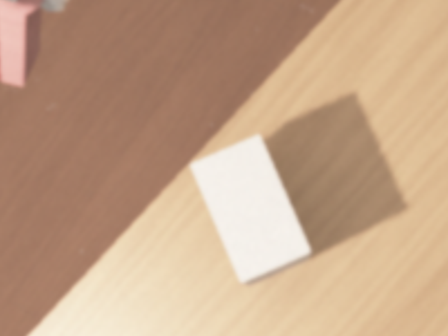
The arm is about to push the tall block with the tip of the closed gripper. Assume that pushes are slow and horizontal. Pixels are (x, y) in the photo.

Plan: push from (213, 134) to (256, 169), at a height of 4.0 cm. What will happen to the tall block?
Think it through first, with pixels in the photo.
In the photo, it goes mostly right.
The center of mass is at (254, 216).
The push's line passes above the center of mass.
Pushing right, above the center of mass, turns it clockwise.
Answer: It slides, and turns clockwise by about 25° (seen from above).
